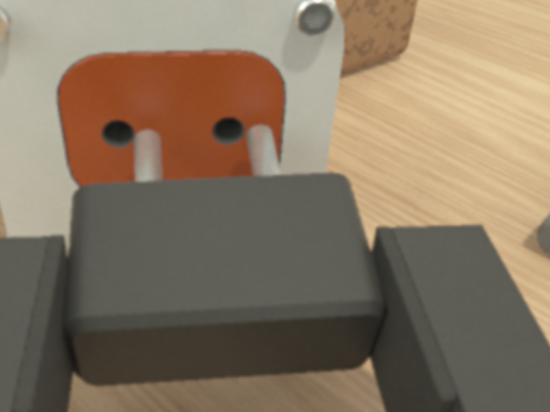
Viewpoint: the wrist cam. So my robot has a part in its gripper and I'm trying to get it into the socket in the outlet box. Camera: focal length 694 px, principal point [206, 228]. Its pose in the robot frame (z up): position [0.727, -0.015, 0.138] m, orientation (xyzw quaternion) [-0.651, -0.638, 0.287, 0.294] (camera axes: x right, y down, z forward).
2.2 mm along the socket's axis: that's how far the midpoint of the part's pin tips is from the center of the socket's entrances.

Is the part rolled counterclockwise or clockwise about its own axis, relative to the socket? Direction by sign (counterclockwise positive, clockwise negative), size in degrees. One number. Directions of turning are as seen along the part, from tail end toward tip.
0
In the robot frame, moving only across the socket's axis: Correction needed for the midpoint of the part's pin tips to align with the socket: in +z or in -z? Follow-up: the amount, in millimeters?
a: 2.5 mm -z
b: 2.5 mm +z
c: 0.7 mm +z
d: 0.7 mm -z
d
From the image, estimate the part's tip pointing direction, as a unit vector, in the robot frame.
[-0.99, -0.06, 0.14]
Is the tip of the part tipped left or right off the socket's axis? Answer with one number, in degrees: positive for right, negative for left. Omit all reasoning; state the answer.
-1
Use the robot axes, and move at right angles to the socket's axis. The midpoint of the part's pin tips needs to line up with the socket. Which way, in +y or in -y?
-y
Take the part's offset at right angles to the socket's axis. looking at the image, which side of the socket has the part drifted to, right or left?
right
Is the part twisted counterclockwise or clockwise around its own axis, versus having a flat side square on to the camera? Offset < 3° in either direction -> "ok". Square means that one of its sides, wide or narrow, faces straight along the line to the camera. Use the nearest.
Clockwise
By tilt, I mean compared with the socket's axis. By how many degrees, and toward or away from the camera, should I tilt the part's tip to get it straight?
8 degrees, away from the camera.
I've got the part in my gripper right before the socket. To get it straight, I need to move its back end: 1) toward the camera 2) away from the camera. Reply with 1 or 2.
1
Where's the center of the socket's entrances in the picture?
[173, 132]
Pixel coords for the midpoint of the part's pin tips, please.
[203, 135]
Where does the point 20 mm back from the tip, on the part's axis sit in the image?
[213, 224]
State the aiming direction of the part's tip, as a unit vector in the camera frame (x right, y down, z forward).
[-0.08, -0.76, 0.65]
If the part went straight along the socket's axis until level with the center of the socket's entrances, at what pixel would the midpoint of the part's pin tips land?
[202, 128]
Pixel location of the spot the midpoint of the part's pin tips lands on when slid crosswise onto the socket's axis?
[173, 139]
